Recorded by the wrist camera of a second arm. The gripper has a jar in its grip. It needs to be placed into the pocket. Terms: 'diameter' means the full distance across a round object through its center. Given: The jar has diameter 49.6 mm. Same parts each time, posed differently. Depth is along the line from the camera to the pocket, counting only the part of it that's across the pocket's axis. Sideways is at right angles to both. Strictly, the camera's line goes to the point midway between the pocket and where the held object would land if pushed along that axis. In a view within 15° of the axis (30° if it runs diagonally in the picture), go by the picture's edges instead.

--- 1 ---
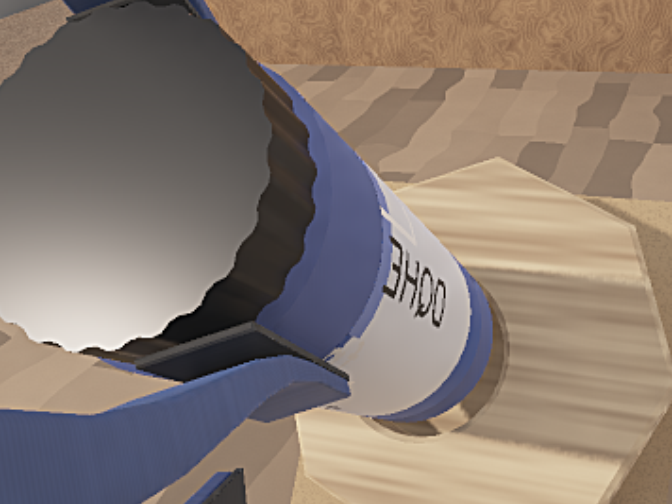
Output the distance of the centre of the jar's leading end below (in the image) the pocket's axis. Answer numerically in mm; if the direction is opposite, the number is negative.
-2.7
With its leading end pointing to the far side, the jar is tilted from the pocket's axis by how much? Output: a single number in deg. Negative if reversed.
0
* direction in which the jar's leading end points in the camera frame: [0.24, 0.13, 0.96]

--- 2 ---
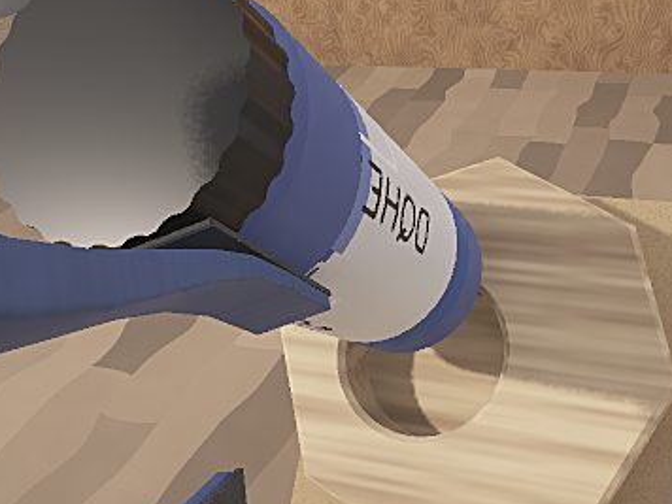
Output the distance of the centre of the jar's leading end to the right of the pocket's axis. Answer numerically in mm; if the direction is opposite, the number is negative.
-4.4
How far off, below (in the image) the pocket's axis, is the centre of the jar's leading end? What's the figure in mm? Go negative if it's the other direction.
-24.3
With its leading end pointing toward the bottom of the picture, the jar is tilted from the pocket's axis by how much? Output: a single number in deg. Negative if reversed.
-2
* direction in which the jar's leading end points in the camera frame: [0.27, 0.09, 0.96]

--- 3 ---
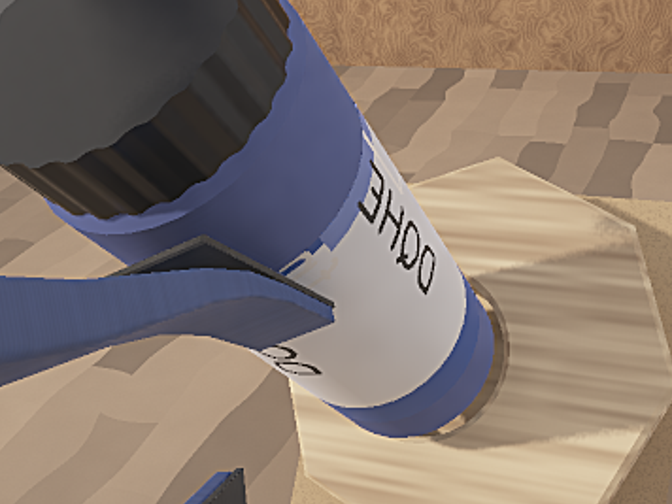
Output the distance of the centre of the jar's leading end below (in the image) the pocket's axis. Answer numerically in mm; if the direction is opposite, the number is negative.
2.3
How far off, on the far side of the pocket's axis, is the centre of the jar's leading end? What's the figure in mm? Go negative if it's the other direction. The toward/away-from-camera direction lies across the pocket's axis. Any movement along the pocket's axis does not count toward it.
-2.3
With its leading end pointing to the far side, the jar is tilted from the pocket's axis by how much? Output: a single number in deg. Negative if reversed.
-10
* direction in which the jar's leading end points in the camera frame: [0.30, 0.37, 0.88]

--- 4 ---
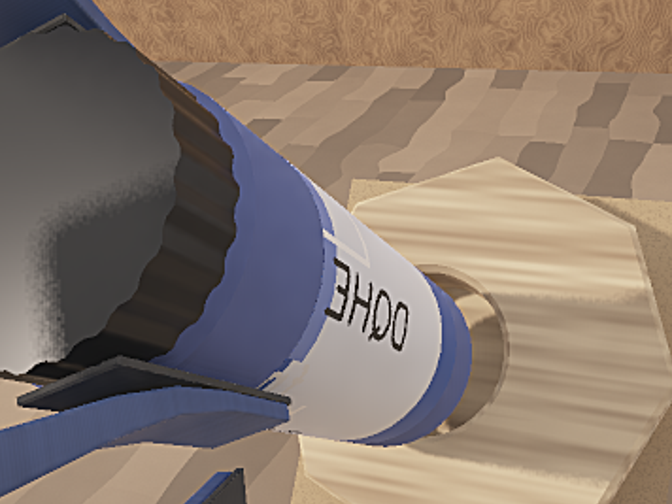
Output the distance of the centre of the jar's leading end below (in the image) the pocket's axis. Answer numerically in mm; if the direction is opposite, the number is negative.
5.7
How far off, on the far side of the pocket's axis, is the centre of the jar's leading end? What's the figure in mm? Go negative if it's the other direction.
2.4
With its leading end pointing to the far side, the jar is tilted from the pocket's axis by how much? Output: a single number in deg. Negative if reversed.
-3
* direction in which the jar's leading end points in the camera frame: [0.29, 0.17, 0.94]

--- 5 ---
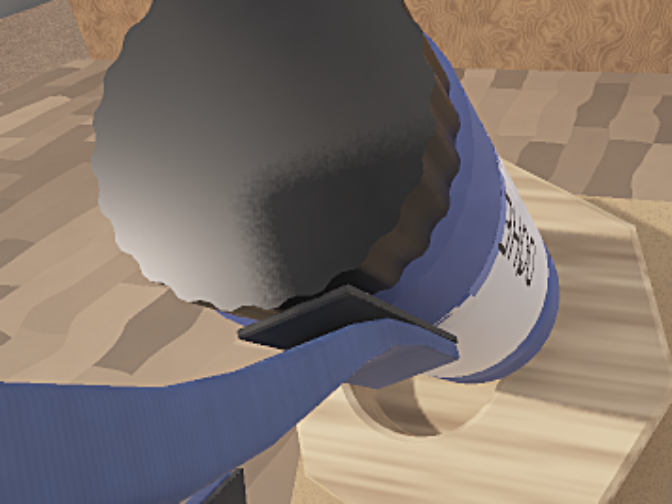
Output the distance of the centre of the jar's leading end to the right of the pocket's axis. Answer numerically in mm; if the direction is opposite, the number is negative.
18.9
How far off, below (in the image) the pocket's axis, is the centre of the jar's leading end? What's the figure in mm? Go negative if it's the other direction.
-13.5
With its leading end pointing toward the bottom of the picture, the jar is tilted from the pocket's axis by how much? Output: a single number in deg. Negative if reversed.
-3
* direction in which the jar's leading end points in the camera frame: [0.23, 0.08, 0.97]

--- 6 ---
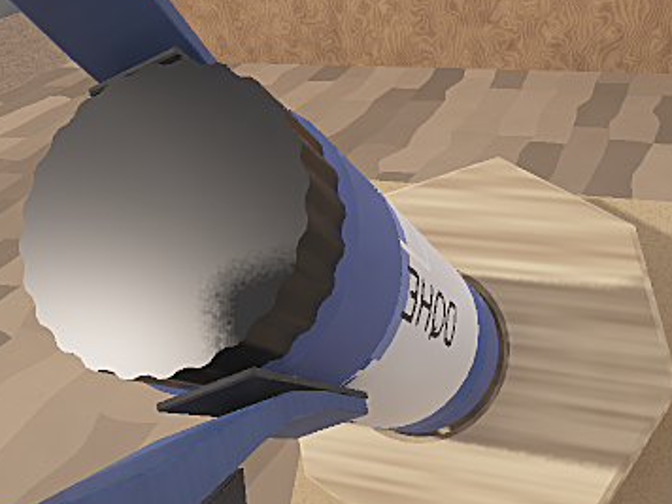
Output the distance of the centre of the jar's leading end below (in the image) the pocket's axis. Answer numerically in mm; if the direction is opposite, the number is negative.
-0.2
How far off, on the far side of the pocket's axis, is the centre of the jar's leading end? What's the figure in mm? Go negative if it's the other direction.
0.5
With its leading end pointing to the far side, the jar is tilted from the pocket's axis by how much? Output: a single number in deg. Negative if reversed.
0
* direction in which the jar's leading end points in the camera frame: [0.24, 0.14, 0.96]

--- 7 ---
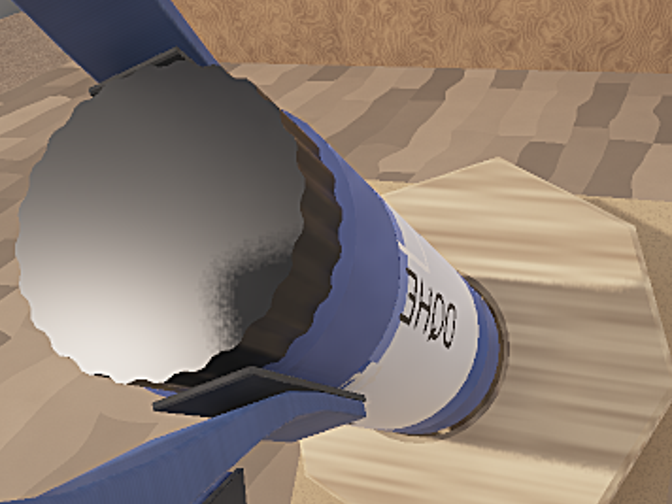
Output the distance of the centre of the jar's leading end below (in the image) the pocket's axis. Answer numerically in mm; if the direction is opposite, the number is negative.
0.0
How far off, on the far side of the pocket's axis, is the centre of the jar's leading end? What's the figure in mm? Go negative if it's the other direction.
0.0
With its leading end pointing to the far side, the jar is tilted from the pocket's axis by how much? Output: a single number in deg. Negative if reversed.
0
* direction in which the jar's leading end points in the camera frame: [0.24, 0.13, 0.96]

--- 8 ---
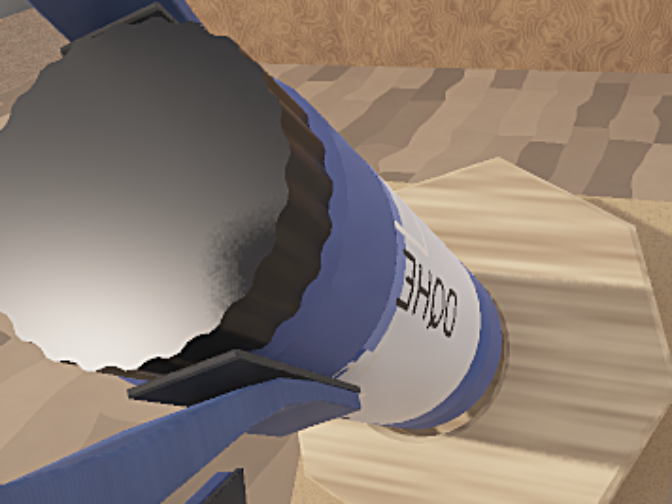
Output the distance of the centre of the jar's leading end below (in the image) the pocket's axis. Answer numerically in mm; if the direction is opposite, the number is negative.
-2.1
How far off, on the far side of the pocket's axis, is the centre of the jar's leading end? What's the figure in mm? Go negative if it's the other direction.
-1.9
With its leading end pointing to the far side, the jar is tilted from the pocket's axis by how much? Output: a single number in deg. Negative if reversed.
0
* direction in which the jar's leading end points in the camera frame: [0.24, 0.13, 0.96]
